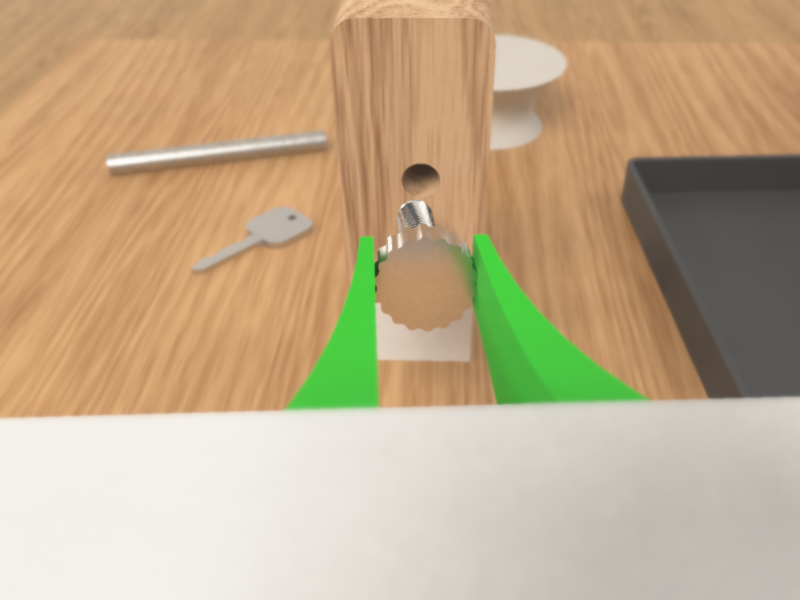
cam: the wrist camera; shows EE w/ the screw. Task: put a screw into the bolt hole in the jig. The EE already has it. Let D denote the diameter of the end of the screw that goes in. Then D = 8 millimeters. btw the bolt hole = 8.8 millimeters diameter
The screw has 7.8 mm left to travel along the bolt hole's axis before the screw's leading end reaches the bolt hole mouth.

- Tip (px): (415, 215)
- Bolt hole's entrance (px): (420, 180)
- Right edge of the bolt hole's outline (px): (440, 181)
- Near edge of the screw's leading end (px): (415, 199)
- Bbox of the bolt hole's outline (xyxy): [401, 163, 440, 197]
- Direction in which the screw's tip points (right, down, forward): [-0.04, -0.45, 0.89]
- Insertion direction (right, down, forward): [0.05, -0.62, 0.79]
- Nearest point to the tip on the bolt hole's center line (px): (419, 198)
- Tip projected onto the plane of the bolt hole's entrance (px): (416, 197)

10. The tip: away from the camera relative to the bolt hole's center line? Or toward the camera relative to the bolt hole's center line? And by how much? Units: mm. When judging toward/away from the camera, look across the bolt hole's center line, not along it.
Away, 4.6 mm

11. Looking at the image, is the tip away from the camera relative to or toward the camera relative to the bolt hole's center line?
Away

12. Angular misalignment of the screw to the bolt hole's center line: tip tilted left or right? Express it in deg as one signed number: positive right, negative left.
-4.6

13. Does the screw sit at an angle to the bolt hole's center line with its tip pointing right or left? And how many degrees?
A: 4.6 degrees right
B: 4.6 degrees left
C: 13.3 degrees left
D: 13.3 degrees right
B

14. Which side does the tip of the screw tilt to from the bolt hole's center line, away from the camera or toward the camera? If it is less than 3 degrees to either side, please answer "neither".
Away

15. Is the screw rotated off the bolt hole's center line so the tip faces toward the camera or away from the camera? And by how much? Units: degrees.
Away, 11.2 degrees
